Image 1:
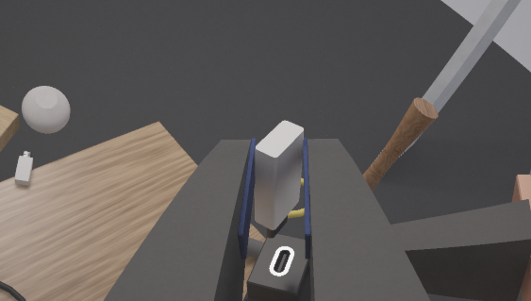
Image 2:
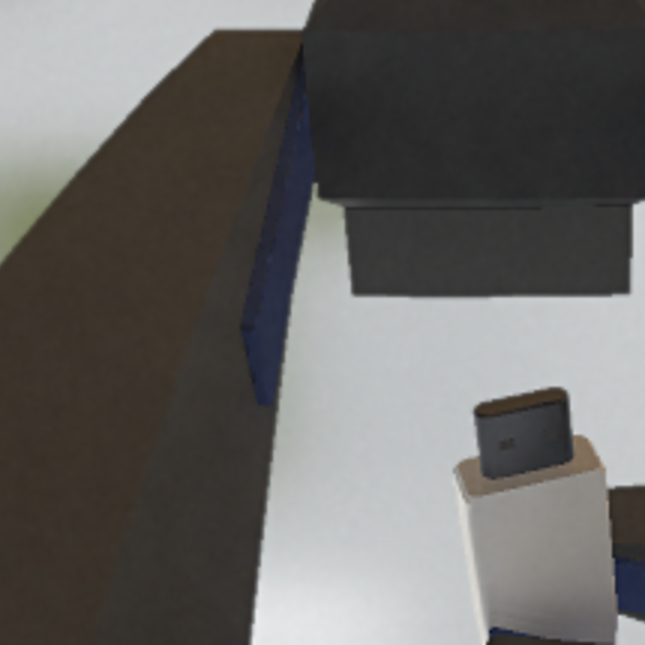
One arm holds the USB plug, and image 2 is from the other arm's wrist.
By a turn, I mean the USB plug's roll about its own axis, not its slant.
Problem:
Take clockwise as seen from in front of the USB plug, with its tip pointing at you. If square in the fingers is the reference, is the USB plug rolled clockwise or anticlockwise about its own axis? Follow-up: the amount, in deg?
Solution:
anticlockwise, 31°
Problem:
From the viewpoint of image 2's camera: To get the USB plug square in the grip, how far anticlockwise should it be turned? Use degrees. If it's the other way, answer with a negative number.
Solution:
-31
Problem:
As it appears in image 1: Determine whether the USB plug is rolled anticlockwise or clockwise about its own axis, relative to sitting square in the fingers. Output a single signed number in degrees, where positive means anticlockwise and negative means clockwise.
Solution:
-31
